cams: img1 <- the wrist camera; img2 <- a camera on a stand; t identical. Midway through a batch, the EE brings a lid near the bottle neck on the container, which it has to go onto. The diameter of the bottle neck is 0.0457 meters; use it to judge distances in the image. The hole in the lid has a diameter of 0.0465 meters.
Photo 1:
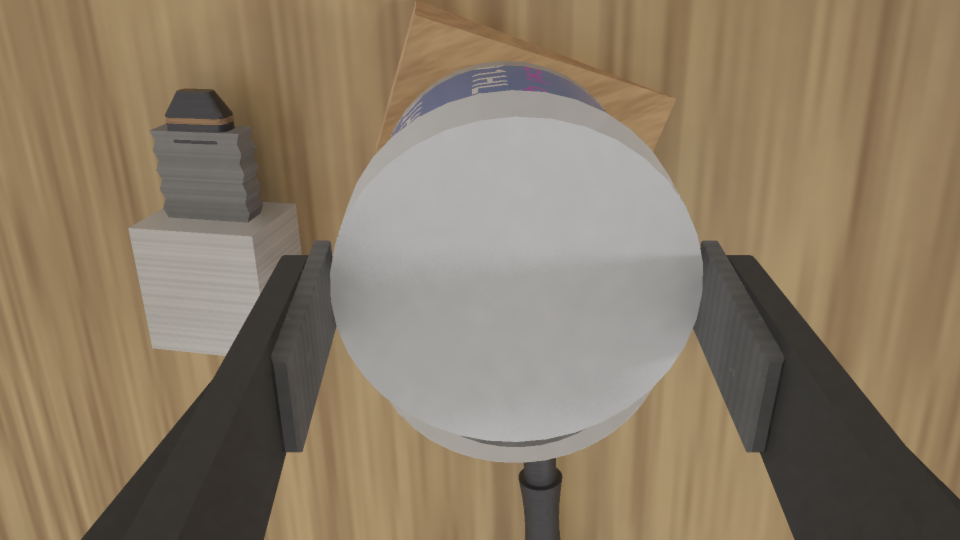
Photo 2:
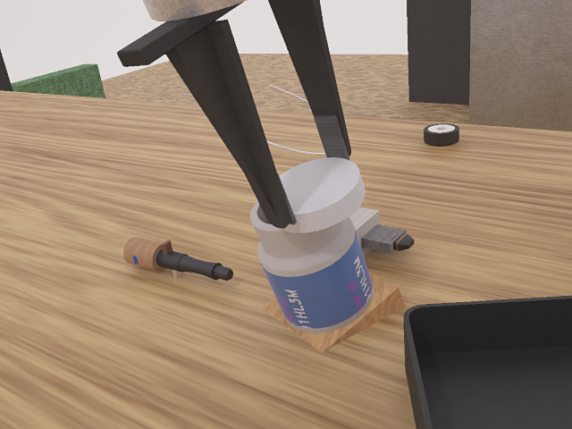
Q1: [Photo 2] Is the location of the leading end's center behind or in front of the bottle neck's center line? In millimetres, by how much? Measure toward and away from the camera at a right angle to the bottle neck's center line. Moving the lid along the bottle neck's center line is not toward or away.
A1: 11 mm in front

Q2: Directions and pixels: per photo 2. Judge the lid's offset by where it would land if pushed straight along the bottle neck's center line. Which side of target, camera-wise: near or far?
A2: Near.
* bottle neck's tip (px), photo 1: (518,352)
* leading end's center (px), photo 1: (512,256)
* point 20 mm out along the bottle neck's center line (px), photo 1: (525,436)
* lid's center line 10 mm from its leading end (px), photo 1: (515,291)
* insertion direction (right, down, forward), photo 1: [0.00, -0.47, 0.88]
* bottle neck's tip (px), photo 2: (290,202)
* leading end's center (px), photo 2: (317,202)
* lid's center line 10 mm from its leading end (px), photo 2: (312,186)
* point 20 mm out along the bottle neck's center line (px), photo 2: (278,170)
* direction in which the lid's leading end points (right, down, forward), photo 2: [0.31, 0.79, 0.52]
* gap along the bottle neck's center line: 1 mm
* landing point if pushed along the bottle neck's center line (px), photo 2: (318,204)
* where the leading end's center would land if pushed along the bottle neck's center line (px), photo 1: (512,254)

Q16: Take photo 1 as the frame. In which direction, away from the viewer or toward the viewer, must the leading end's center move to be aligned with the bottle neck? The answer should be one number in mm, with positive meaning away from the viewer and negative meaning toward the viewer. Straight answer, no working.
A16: +17

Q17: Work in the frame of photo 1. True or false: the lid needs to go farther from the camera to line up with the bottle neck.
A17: True
